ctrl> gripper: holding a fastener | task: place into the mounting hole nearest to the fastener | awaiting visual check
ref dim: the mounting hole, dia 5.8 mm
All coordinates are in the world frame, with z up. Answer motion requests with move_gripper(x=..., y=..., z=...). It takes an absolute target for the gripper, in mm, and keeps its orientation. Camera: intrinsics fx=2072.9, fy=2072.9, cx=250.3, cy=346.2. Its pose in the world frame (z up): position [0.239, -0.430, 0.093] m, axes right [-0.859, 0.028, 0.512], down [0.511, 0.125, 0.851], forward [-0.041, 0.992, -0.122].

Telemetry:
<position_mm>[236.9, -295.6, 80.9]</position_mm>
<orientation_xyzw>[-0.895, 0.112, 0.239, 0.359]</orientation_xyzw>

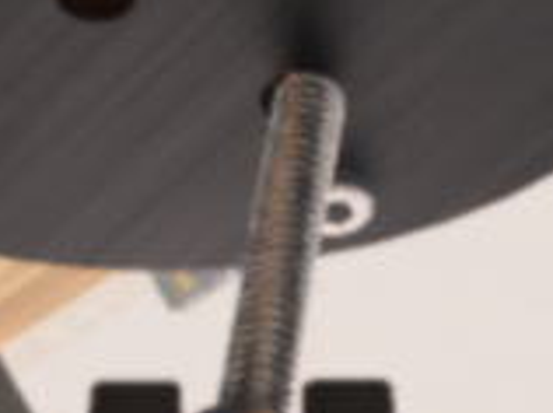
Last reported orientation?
[-0.895, 0.112, 0.239, 0.359]
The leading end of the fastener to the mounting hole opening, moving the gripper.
move_gripper(x=237.7, y=-294.5, z=80.5)
